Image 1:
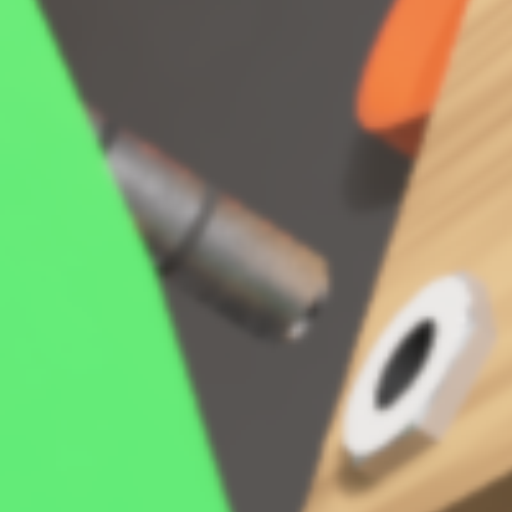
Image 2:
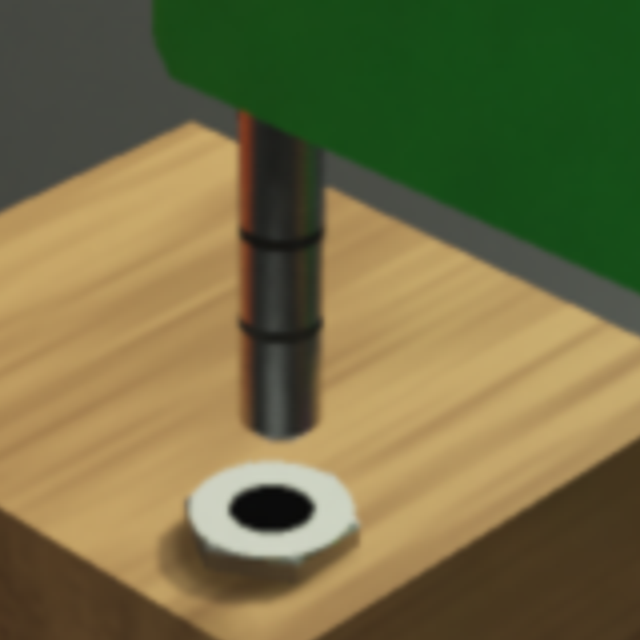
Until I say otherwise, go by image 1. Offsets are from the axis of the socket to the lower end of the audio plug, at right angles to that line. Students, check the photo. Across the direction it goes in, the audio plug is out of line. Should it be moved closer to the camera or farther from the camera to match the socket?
Farther
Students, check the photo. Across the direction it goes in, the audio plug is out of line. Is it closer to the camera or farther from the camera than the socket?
Closer
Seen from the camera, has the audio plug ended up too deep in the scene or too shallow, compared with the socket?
Too shallow
